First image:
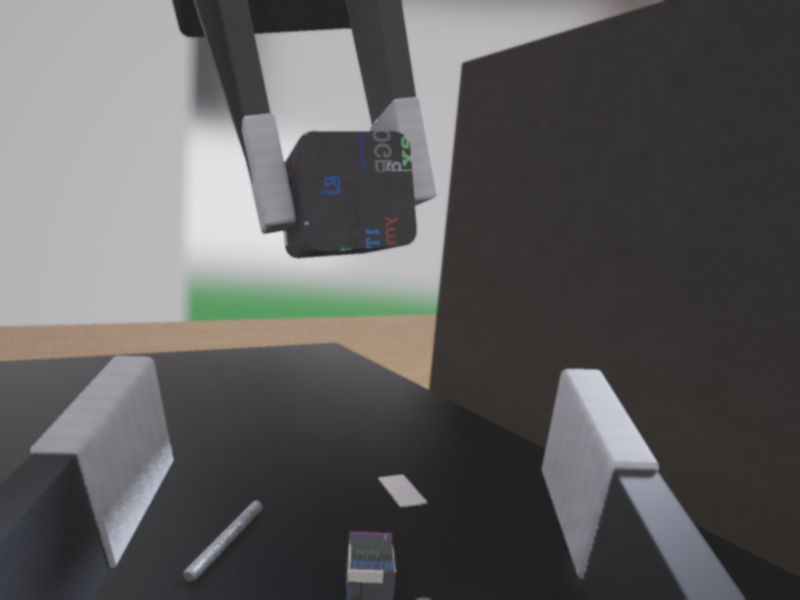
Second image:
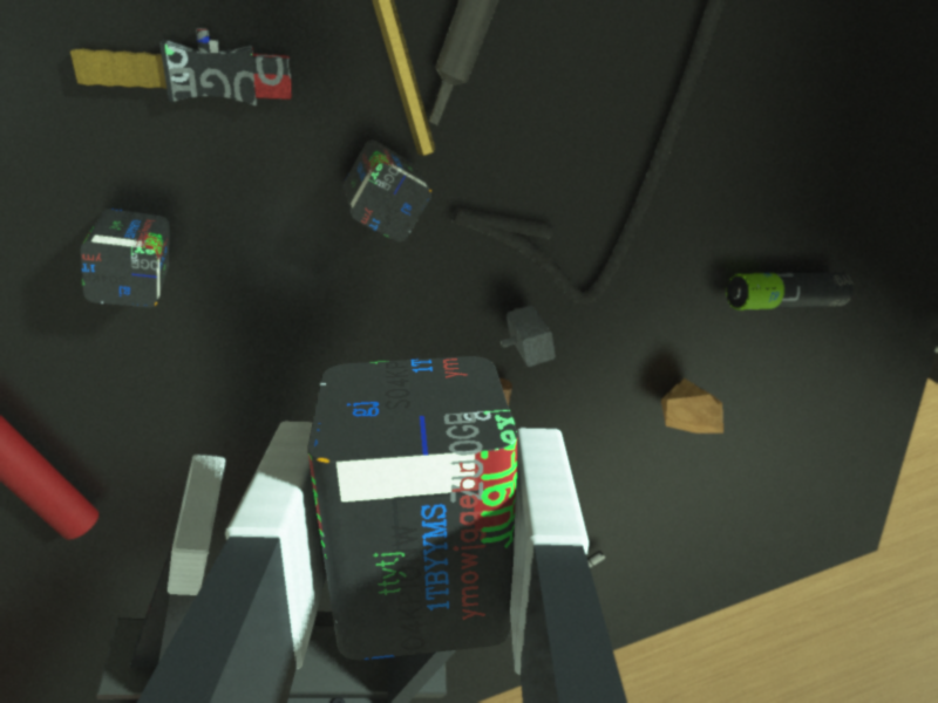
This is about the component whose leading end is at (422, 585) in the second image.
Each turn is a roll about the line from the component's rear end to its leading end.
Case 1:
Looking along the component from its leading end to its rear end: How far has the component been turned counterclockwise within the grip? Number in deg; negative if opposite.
-6
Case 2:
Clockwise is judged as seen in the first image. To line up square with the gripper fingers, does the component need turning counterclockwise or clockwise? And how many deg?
6° counterclockwise
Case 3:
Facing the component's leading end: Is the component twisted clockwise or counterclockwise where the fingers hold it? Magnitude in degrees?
6° clockwise
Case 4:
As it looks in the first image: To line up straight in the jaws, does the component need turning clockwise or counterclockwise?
Counterclockwise
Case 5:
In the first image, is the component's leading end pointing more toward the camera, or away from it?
Toward
